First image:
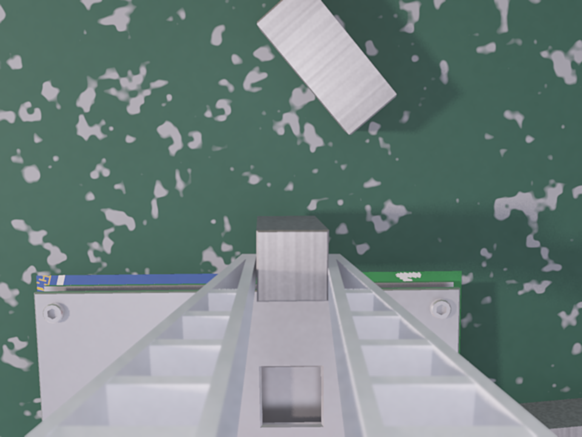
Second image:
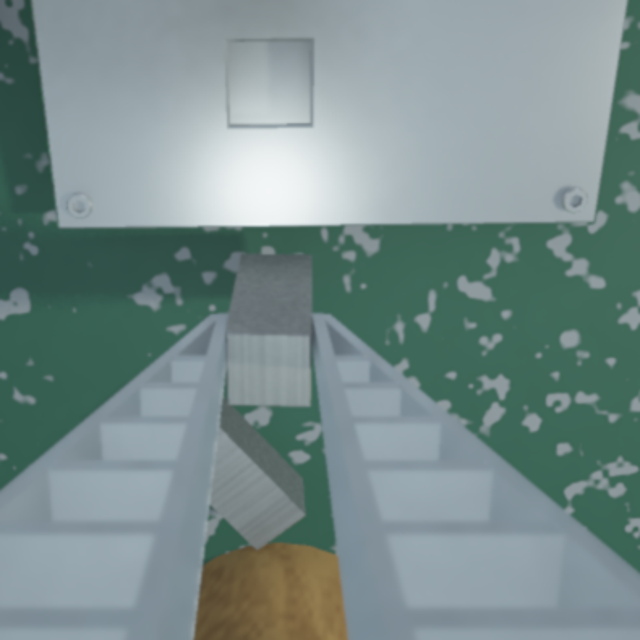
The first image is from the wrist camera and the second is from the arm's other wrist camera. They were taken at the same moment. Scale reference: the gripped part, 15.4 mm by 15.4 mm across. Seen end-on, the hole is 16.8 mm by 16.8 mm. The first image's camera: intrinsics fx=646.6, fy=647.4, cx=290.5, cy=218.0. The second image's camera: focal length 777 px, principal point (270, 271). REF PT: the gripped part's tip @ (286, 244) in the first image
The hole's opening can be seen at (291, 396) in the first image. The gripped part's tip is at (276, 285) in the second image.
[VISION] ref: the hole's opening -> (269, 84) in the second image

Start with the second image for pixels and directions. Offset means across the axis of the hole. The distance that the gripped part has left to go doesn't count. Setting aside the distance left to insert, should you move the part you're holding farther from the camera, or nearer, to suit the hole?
Nearer
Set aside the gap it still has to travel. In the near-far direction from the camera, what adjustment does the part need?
Move it nearer the camera.
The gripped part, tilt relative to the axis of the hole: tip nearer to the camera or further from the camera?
nearer
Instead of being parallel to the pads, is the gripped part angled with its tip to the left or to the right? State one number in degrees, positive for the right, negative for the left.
3
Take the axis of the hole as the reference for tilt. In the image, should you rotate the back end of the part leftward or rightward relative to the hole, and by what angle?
Rightward, 3°
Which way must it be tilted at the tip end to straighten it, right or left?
left
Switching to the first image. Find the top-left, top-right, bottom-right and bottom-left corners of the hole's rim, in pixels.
(261, 368), (321, 367), (321, 425), (262, 425)
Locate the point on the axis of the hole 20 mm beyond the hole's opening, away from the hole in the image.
(291, 428)
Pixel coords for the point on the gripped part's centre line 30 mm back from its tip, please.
(291, 261)
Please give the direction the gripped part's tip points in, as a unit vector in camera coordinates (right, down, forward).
[-0.05, -0.09, 0.99]
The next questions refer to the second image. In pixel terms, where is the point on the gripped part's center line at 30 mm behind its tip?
(270, 353)
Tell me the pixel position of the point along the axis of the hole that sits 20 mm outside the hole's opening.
(269, 101)
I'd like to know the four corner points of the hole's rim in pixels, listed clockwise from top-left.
(227, 42), (311, 41), (310, 125), (229, 125)
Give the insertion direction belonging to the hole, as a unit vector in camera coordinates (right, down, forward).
[0.00, -0.37, 0.93]
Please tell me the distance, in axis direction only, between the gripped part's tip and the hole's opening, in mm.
2 mm
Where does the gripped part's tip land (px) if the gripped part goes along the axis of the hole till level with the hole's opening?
(276, 281)
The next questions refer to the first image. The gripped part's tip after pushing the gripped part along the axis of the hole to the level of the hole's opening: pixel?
(286, 243)
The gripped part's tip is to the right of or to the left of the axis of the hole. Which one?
left
